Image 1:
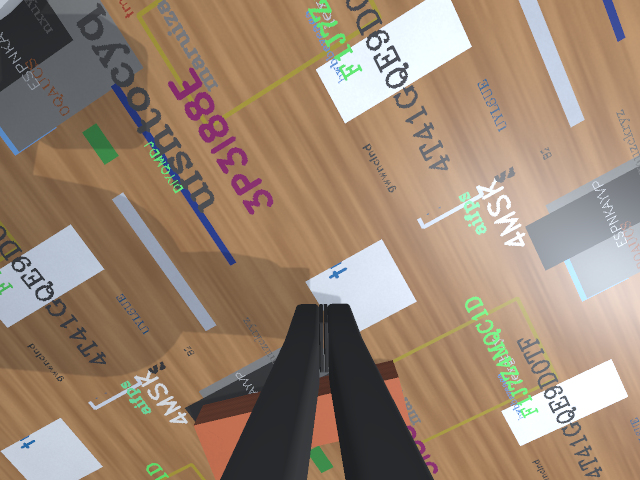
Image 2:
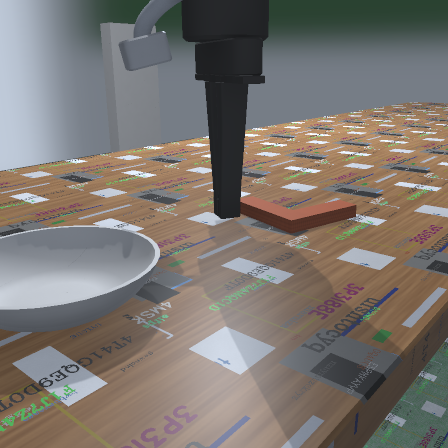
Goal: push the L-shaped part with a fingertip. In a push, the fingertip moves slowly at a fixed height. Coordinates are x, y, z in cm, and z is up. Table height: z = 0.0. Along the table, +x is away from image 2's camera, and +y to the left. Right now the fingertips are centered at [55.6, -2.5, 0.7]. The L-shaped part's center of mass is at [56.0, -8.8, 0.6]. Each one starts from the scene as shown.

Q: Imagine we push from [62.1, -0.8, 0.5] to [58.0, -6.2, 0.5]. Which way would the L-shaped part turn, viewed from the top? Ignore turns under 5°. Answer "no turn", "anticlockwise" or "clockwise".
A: no turn

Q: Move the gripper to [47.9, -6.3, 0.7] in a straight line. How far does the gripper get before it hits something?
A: All the way

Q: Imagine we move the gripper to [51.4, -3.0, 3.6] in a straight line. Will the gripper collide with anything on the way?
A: No.

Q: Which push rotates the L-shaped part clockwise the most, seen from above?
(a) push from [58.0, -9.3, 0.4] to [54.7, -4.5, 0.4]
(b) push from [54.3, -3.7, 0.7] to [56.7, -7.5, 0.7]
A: (b)
